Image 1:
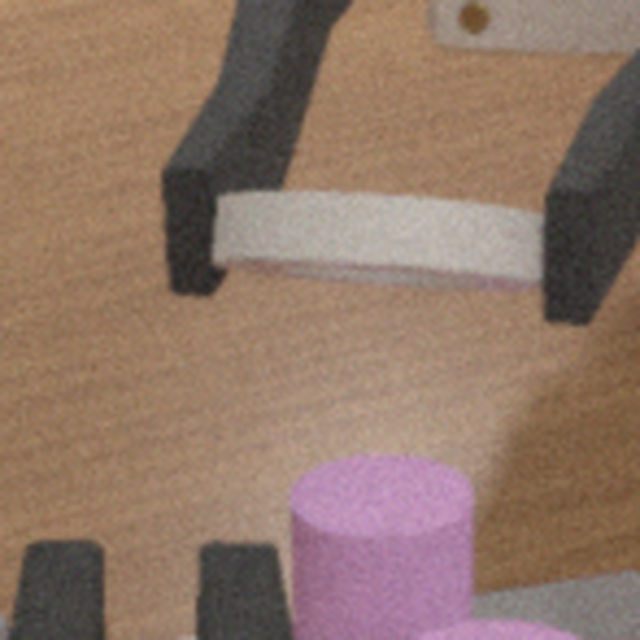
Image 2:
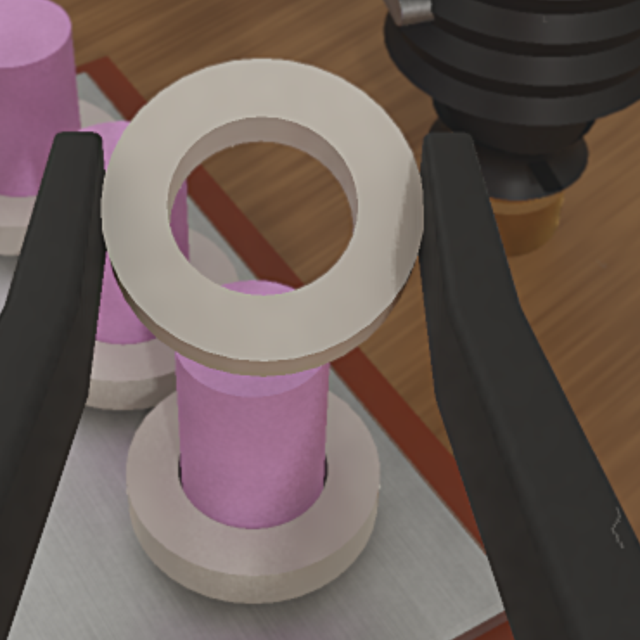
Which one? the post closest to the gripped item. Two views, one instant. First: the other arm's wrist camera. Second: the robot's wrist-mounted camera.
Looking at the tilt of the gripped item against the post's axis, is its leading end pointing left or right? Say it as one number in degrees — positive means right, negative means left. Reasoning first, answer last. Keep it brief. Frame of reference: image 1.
Leading end at [379, 276]
10 mm back along its center line: [387, 180]
If it were straight, that would be at [378, 186]
The difference has a component of 9.2 px right
At about 9.68 px/mm, that's 9.2 / 9.68 = 1.0 mm
Its back end leans asin(1.0 / 10) = 6° that way, so its leading end points left
Answer: -6
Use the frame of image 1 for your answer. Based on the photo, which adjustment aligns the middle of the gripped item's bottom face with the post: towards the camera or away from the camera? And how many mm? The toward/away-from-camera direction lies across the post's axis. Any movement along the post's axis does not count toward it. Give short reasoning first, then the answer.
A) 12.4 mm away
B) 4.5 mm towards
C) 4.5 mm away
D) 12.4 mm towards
Image 1: leading end at [379, 276], post at [380, 495]
Image 2: leading end at [261, 225], post at [252, 336]
Let g be the gap along the axis, d the offset away from image 1's camera, and s the offset to the right in image 1
s ≈ 0.0 mm
In image 1 it looks 23.0 mm out along the axis: 0.89 g + 0.46 d = 23.0
In image 2 it looks 12.5 mm out along the axis: 0.67 g - 0.72 d - 0.18 s = 12.5
Solving: g = 23.5 mm, d = 4.5 mm
Answer: B
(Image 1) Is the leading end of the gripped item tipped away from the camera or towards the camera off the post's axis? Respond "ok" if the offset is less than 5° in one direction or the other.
Towards
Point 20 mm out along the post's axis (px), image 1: [379, 325]
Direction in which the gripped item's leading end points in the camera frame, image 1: [-0.07, 0.99, 0.11]
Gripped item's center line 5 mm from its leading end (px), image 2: [262, 210]
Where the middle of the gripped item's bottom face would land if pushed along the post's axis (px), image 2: [261, 363]
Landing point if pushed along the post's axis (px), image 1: [381, 475]
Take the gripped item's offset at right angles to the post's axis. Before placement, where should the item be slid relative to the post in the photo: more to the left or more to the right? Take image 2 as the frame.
It should be slid more to the left.
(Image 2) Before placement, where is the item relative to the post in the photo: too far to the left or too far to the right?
It's too far to the right.
